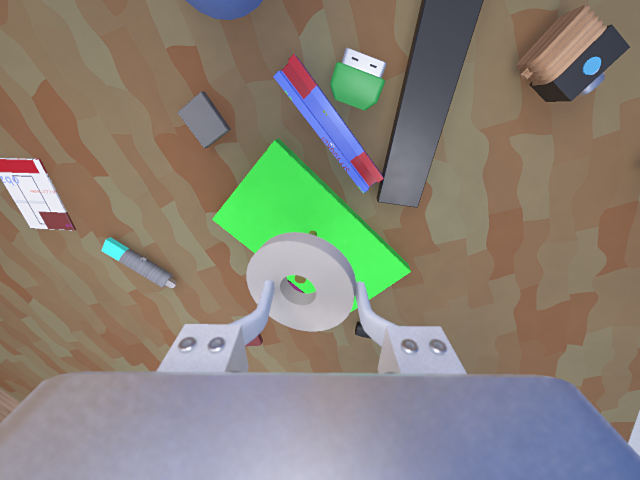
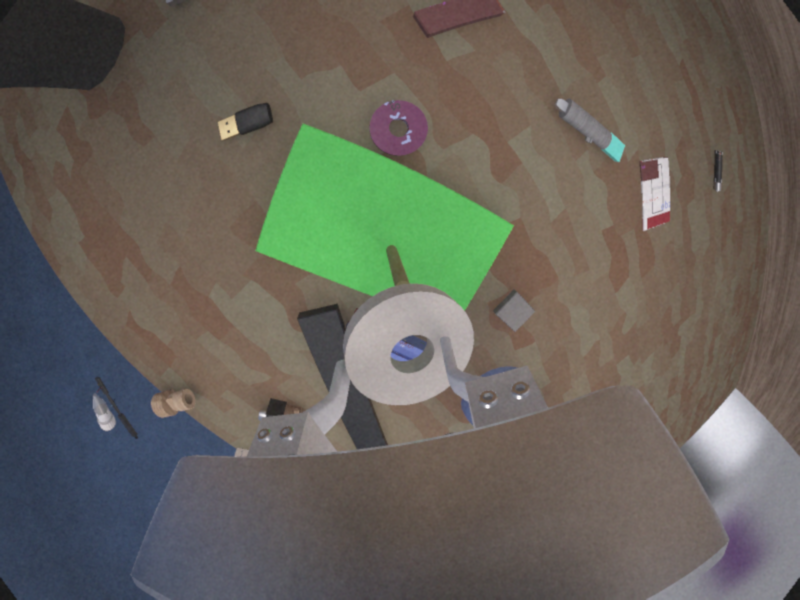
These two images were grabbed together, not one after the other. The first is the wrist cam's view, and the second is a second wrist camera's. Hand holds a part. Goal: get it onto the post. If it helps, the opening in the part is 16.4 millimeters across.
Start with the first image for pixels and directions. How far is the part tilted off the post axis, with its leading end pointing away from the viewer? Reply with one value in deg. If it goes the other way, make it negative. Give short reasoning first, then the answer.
If it were straight, the part would be seen about 38° from end-on
It's seen about 41° from end-on
Its tail end leans 41 - 38 = 3° away from the viewer, so its leading end points toward the viewer
Answer: -3
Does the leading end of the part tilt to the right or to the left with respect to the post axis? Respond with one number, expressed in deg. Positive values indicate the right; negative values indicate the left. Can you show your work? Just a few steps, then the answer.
Leading end at (303, 279)
10 mm back along its center line: (296, 293)
If it were straight, that would be at (299, 293)
The difference has a component of 3.2 px to the left
At about 2.36 px/mm, that's 3.2 / 2.36 = 1.4 mm
Its tail end leans asin(1.4 / 10) = 8° that way, so its leading end points to the right
Answer: 8
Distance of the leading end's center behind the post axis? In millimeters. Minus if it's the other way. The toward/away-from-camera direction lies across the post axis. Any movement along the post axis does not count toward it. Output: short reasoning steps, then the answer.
The first image: leading end at (303, 279), post at (300, 278)
The second image: leading end at (406, 343), post at (403, 288)
Let g be the gap along the axis, d the offset away from the first image's camera, and s the offset to the right in the first image
s ≈ 1.6 mm
In the first image it looks -0.3 mm out along the axis: 0.62 g + 0.78 d - 0.01 s = -0.3
In the second image it looks 20.3 mm out along the axis: 0.42 g - 0.89 d - 0.2 s = 20.3
Solving: g = 18.0 mm, d = -14.7 mm
Answer: -14.7
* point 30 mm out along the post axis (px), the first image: (288, 319)
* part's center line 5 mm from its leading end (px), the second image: (410, 350)
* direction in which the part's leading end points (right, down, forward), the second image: [-0.24, -0.38, 0.89]
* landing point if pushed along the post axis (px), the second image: (401, 319)
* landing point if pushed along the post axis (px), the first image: (309, 258)
